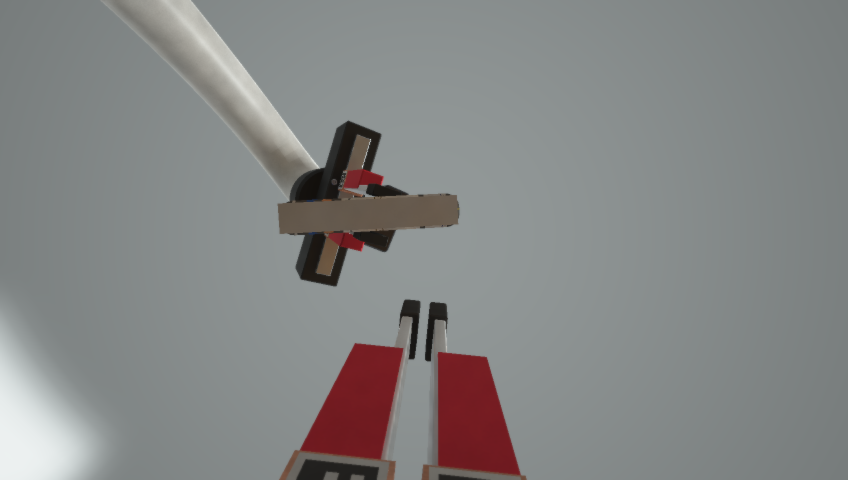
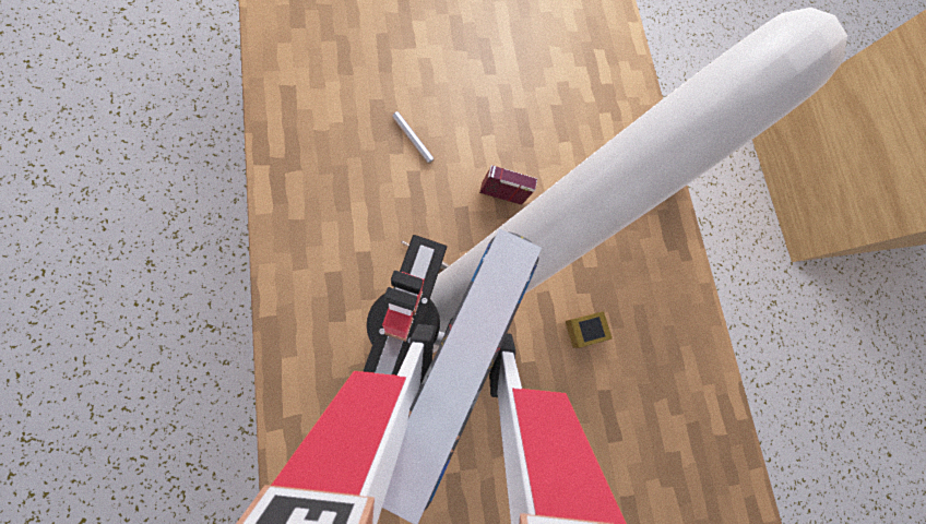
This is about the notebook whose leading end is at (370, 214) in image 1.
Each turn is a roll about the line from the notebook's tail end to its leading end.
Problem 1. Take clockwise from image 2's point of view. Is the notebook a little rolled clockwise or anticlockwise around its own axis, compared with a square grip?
clockwise
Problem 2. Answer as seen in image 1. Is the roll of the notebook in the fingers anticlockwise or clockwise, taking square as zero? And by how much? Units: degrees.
anticlockwise, 20°
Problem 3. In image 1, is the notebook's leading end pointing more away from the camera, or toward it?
toward
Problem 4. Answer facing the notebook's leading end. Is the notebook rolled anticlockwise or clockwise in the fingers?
anticlockwise
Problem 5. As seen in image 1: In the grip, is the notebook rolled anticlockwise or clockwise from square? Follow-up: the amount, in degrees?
anticlockwise, 20°
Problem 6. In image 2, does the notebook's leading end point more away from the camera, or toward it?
away
